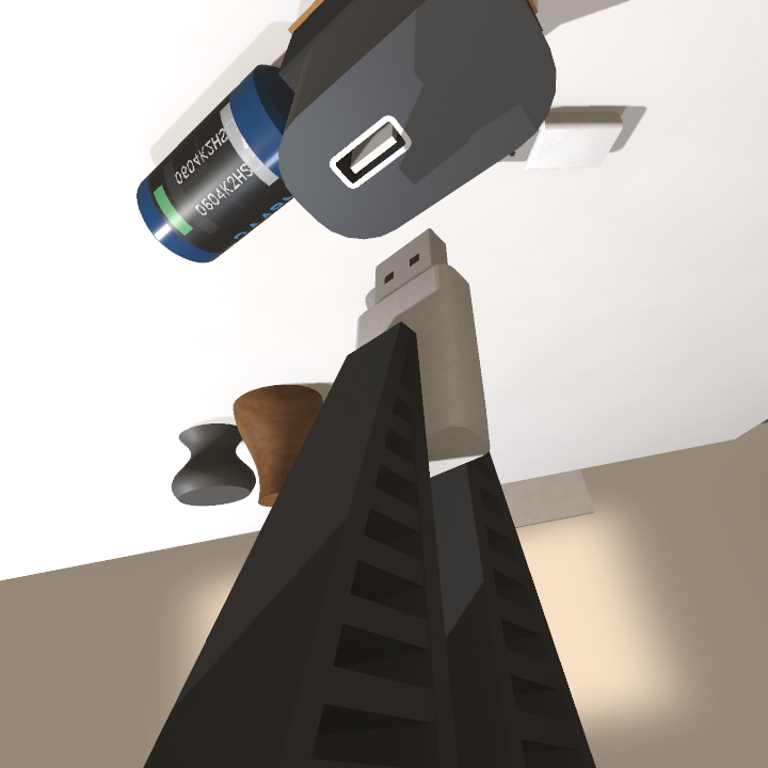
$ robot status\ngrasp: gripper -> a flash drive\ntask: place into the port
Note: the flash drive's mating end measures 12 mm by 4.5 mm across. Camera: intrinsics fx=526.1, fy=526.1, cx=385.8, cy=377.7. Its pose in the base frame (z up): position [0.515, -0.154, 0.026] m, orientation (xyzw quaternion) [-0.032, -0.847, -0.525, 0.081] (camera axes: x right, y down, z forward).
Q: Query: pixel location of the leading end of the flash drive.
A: (410, 255)
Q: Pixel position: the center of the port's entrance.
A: (369, 153)
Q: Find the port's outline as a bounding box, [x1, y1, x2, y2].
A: [334, 120, 406, 184]
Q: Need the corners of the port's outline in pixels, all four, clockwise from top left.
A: (334, 163), (389, 120), (406, 143), (352, 184)
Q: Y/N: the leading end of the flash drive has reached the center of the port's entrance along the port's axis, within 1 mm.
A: no
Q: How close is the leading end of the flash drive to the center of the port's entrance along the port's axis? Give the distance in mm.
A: 17 mm
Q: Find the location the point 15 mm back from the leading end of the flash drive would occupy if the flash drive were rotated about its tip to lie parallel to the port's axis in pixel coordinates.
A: (411, 317)
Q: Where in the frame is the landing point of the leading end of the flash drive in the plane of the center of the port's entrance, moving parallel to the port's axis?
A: (408, 200)
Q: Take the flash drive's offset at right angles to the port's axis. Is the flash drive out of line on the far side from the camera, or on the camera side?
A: On the far side from the camera, 9 mm.
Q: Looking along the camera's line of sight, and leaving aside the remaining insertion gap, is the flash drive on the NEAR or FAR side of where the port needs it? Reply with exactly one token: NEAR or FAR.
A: FAR
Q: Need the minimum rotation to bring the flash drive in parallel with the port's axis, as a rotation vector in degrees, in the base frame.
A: [0, 0, 0]
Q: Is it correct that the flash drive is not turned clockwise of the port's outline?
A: Yes
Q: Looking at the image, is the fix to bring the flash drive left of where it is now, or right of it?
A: The fix is to bring it left.
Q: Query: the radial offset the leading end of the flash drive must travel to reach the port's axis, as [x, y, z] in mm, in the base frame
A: [6.9, -8.6, -3.4]
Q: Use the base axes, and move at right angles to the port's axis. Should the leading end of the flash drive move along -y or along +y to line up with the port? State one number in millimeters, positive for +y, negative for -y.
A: -9
